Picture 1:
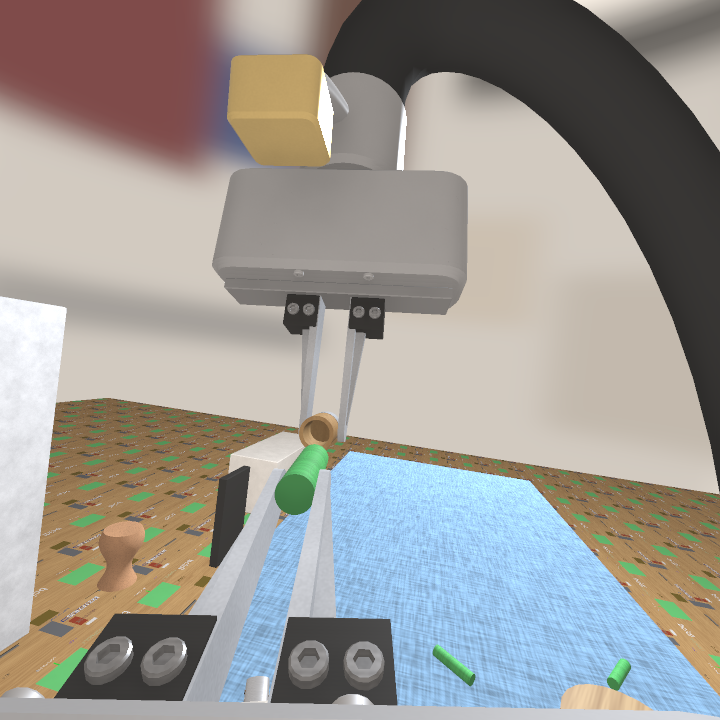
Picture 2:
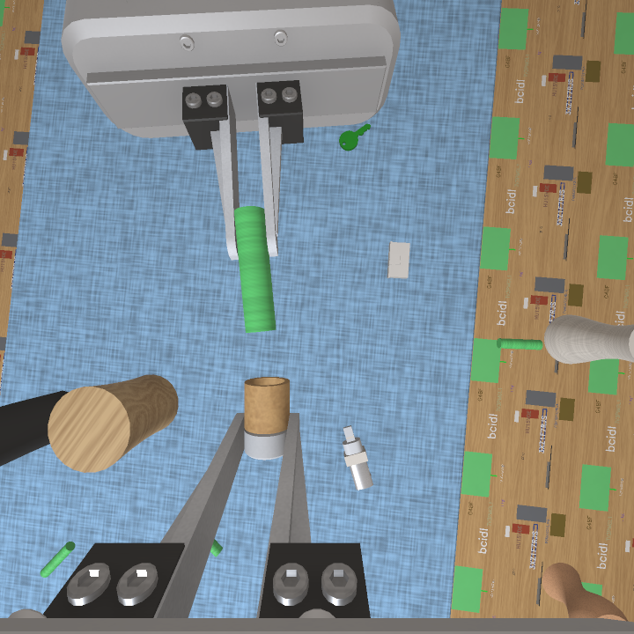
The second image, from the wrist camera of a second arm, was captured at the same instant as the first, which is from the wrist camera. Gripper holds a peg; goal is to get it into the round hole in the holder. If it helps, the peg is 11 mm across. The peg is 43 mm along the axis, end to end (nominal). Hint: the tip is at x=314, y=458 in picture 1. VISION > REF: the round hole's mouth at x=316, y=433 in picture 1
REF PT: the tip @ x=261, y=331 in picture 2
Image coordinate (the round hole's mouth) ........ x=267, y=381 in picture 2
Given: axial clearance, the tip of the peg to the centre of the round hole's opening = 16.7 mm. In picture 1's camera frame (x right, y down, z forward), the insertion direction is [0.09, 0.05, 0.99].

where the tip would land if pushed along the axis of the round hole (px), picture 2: x=261, y=377
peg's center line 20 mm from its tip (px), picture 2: x=255, y=276
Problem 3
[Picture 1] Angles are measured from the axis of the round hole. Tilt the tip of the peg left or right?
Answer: Right
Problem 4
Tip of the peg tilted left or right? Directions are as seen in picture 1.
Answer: Left
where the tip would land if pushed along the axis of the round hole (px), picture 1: x=322, y=450
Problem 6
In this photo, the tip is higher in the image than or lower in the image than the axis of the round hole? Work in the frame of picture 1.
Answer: lower
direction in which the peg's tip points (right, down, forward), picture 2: [0.09, 1.00, 0.01]
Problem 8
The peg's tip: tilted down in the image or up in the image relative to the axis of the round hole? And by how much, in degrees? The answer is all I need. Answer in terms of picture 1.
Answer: 0.8° up
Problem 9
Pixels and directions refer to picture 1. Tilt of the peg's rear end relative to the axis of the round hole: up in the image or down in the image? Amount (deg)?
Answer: 0.8° down
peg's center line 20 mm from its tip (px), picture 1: x=306, y=471
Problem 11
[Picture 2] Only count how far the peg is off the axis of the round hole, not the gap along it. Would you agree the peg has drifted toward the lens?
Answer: No
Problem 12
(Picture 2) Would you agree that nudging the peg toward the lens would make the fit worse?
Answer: No
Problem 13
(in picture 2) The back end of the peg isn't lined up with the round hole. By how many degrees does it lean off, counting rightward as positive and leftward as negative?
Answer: -5.2°
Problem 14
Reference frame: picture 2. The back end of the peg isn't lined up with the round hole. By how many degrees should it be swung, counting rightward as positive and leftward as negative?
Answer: +5.2°
